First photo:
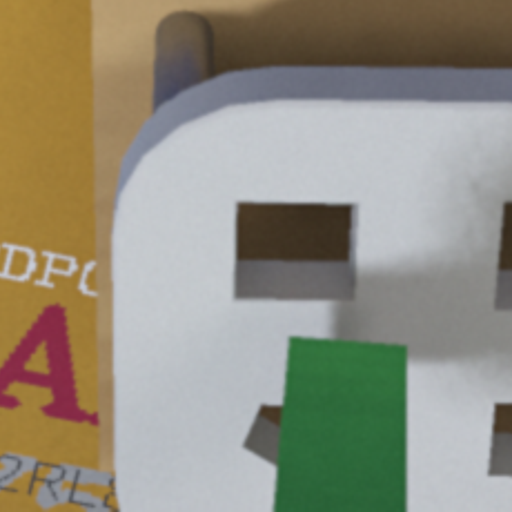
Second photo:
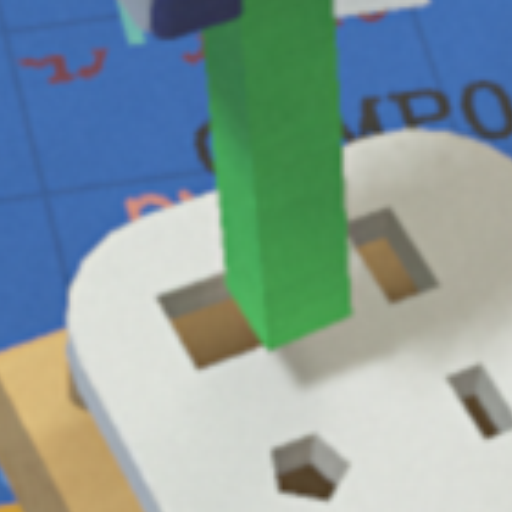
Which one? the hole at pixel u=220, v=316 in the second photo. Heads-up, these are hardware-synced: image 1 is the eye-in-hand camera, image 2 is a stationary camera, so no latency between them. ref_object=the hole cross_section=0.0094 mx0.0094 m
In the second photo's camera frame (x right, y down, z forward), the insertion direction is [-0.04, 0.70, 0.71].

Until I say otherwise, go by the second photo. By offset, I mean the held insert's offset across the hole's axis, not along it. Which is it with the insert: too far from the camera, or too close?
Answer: Too close to the camera, 3 mm.

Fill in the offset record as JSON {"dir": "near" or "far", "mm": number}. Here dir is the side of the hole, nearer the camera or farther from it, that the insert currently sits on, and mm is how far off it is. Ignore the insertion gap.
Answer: {"dir": "near", "mm": 3}

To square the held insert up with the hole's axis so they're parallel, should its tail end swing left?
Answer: no

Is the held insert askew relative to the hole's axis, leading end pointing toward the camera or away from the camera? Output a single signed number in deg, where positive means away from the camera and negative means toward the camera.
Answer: -1

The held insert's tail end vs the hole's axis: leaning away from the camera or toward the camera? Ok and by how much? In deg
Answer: away, 1°

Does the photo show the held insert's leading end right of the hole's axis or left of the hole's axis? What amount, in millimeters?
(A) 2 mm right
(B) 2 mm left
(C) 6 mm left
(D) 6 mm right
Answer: D

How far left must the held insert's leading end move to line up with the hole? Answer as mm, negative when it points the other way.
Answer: 6
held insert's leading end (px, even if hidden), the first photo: x=345, y=386
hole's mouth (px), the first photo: x=296, y=253
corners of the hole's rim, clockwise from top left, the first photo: x=236, y=203, x=359, y=204, x=353, y=302, x=234, y=300
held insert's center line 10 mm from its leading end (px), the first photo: x=341, y=471
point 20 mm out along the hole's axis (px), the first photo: x=309, y=432
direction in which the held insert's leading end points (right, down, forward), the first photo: [0.14, -0.36, 0.92]
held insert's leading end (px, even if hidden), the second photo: x=288, y=303
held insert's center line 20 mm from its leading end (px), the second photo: x=278, y=166
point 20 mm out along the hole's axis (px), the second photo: x=234, y=189
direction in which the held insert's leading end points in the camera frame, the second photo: [0.09, 0.72, 0.69]
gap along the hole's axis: 8 mm
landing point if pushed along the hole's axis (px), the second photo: x=282, y=353
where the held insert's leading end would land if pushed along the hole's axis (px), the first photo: x=338, y=317

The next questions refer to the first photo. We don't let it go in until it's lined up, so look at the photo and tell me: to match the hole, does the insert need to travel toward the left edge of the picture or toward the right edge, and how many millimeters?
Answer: Toward the left edge, 3 mm

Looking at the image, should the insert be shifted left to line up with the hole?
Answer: Yes
